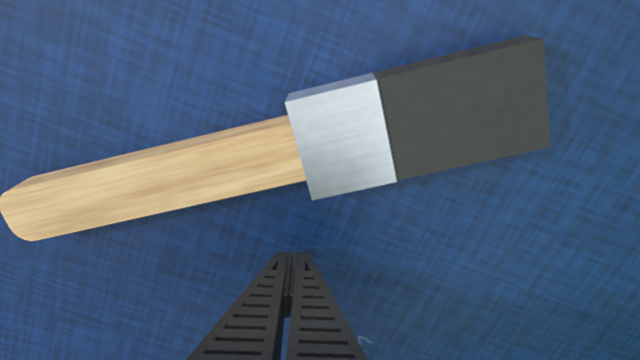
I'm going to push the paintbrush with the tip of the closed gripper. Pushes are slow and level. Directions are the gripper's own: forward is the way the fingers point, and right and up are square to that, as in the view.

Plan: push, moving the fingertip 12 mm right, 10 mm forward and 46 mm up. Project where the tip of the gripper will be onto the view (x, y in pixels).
(332, 127)

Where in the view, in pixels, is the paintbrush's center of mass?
(290, 148)

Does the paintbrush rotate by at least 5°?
Yes
